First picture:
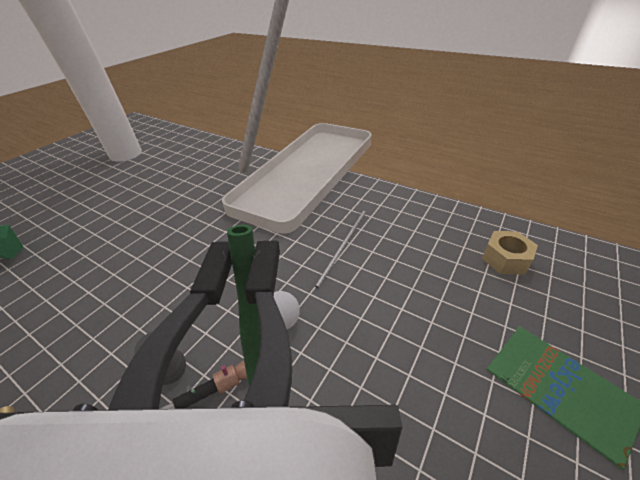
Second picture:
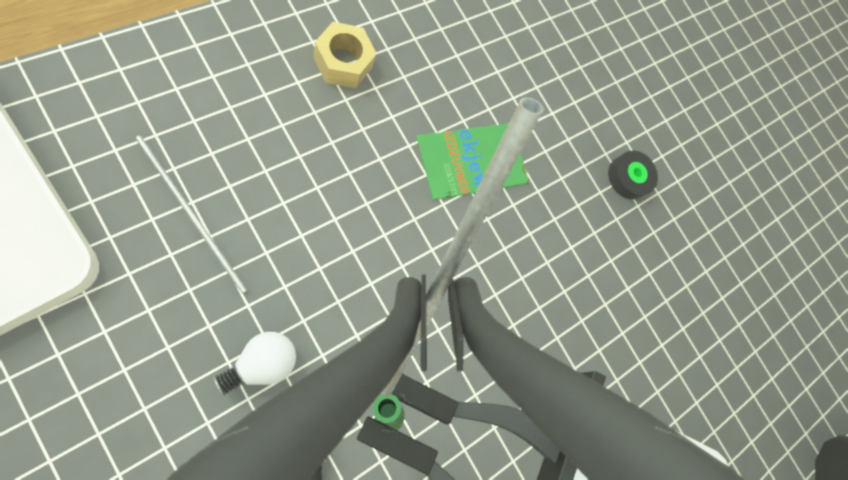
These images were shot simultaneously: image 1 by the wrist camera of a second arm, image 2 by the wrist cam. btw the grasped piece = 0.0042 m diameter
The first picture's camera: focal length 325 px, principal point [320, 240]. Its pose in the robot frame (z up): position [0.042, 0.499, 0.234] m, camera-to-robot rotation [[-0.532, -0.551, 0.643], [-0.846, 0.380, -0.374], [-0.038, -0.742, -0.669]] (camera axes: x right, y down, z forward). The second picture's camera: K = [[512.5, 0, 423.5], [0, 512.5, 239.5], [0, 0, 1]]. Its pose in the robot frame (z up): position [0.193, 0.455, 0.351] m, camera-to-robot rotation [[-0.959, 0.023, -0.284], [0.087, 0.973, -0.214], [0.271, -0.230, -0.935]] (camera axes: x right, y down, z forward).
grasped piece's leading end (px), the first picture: [242, 170]
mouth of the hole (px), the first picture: [239, 229]
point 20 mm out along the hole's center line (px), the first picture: [233, 184]
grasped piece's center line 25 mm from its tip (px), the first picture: [257, 106]
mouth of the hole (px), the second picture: [387, 408]
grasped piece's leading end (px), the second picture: [386, 390]
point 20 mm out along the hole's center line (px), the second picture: [385, 404]
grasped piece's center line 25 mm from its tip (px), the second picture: [402, 359]
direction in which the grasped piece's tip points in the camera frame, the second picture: [-0.25, 0.60, 0.76]
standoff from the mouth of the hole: 0.0254 m
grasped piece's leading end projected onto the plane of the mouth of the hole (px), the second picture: [387, 396]
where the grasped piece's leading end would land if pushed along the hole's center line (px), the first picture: [250, 228]

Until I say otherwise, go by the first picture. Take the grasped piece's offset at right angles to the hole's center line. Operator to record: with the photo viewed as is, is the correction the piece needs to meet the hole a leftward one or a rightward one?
Leftward

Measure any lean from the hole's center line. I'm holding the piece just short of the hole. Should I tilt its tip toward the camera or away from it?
Toward the camera.

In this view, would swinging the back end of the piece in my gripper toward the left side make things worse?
No

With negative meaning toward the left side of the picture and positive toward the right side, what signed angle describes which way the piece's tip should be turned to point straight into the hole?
+18°

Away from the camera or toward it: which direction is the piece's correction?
Toward the camera.

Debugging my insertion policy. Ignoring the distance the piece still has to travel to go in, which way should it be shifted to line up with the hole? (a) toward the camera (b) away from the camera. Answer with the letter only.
a

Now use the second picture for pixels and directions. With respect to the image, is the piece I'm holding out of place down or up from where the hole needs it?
up

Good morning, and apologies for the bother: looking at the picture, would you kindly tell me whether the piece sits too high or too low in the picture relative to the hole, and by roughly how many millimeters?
Too high, by 4.5 mm
